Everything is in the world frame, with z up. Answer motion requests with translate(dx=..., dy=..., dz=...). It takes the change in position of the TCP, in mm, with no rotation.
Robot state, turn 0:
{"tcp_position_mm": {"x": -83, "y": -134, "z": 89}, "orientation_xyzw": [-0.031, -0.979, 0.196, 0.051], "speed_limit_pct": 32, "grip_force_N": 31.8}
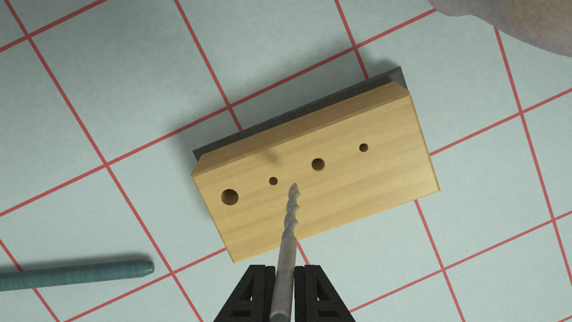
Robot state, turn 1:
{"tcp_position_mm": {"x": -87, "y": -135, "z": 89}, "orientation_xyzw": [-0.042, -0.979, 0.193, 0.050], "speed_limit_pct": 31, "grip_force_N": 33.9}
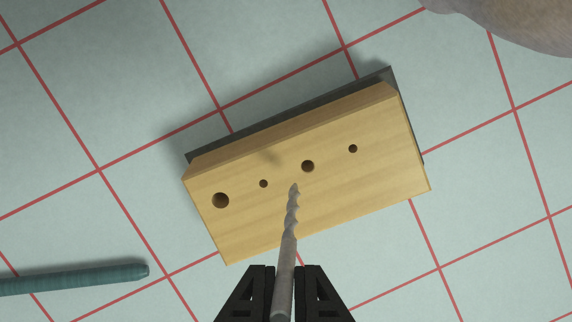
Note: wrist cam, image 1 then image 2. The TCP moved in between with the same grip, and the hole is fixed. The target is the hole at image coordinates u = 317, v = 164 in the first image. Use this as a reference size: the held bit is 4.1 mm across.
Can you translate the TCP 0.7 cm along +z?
translate(dx=0, dy=0, dz=7)
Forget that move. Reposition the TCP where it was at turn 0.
translate(dx=4, dy=1, dz=0)
